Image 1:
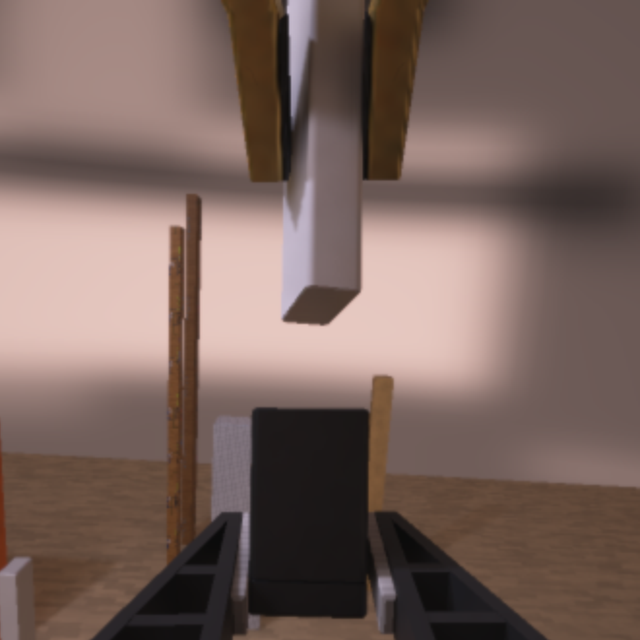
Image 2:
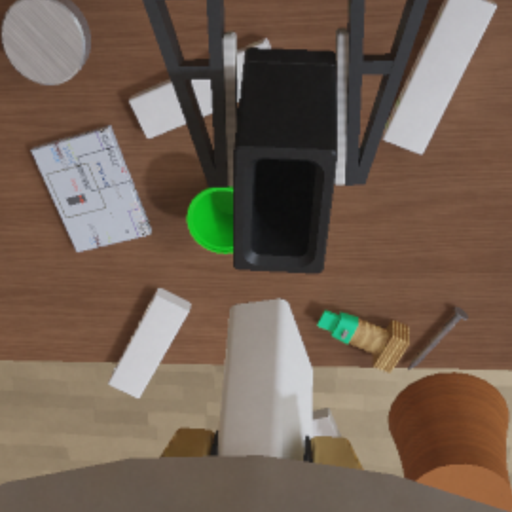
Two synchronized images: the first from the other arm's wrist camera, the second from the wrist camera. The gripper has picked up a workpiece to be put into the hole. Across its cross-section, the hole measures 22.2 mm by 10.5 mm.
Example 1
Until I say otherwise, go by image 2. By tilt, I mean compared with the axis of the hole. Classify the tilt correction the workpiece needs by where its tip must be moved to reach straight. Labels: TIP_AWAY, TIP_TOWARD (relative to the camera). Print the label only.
TIP_AWAY
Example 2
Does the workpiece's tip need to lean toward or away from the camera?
It needs to lean away from the camera.
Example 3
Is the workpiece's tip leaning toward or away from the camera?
It's leaning toward the camera.
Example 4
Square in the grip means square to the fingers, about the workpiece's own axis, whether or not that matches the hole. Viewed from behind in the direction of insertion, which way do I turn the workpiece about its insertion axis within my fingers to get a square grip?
Clockwise
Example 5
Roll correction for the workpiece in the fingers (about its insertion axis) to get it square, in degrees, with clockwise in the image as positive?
16°
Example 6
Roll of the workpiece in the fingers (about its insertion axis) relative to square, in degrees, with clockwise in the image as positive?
-16°
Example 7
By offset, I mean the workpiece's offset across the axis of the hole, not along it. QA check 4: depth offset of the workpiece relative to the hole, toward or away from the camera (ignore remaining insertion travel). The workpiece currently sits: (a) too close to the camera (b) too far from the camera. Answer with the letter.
b
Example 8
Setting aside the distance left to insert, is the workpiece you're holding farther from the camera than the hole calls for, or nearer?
Farther
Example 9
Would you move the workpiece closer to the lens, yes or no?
Yes
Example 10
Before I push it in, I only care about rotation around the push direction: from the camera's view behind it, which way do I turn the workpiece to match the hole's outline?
Clockwise
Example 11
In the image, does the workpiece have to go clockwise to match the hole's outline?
Yes.
